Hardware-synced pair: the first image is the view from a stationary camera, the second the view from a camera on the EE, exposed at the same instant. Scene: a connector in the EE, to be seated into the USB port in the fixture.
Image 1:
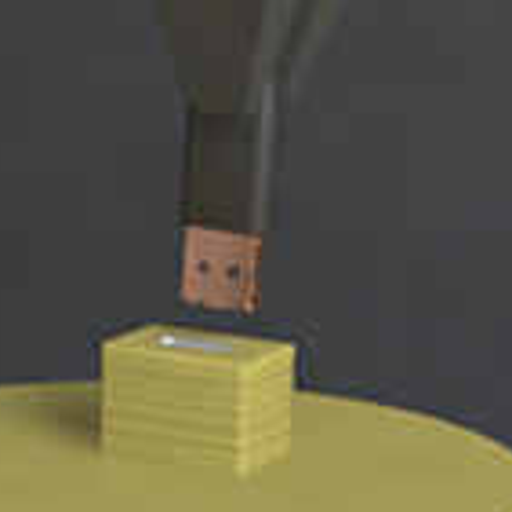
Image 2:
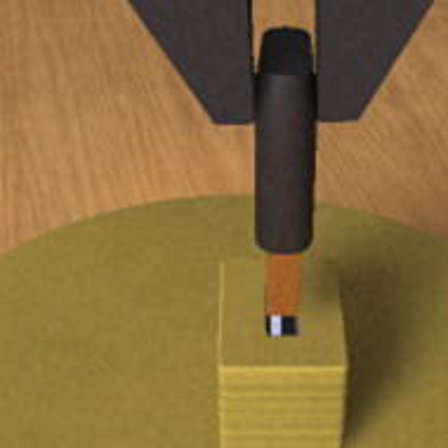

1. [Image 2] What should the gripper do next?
Tilt the connector's upper end 2 deg away from the camera, pivoting on its tip. Shift the connector 4 mm away from the camera. Then guide it straight in.
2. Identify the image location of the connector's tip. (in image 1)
[221, 303]
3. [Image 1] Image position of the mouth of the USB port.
[198, 344]
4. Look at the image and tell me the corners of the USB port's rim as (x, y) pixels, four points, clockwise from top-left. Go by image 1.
[156, 341], [170, 336], [239, 346], [226, 351]
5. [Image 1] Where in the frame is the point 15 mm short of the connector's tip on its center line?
[228, 208]
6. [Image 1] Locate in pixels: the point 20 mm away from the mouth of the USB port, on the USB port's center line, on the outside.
[203, 218]
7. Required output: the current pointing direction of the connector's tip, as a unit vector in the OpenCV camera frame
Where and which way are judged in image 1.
[-0.07, 0.94, 0.34]
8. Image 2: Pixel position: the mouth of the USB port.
[281, 309]
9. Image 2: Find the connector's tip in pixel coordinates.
[282, 288]
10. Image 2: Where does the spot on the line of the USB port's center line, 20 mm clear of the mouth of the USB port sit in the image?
[283, 197]
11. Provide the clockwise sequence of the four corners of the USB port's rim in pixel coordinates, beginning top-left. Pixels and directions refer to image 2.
[264, 283], [296, 283], [299, 336], [265, 336]
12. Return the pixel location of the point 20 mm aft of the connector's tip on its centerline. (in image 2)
[284, 173]
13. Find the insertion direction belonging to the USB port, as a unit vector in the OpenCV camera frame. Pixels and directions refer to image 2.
[-0.02, 0.83, 0.55]
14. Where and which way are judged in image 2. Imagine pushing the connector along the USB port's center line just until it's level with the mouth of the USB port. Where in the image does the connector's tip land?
[281, 326]
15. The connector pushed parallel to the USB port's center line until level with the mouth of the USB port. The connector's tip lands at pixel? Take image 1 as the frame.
[219, 347]
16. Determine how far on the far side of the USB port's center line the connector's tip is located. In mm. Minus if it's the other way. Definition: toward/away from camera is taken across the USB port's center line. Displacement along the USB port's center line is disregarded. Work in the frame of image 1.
-2
